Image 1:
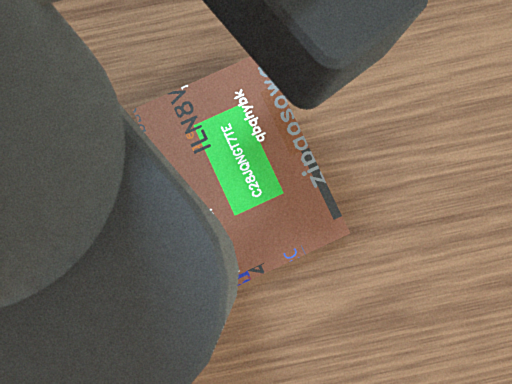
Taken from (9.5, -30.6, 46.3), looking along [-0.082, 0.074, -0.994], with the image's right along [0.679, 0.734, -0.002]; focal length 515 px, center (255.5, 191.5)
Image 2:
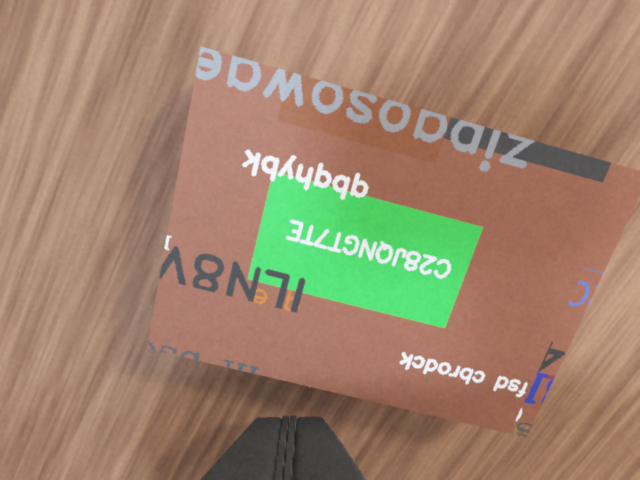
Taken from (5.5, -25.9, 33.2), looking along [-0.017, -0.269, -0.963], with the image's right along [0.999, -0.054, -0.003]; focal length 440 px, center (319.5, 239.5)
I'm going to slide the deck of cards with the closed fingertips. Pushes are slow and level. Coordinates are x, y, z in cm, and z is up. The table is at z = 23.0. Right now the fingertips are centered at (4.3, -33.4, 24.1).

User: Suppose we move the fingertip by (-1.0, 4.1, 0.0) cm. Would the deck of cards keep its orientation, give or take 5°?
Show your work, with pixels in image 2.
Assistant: The push goes from (290, 438) to (229, 284).
In image 2, it goes mostly up.
The center of mass is at (378, 253).
The push's line passes left of the center of mass.
Pushing up, left of the center of mass, turns it clockwise.
Answer: No

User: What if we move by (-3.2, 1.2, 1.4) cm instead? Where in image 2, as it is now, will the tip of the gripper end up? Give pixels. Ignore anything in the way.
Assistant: (125, 443)
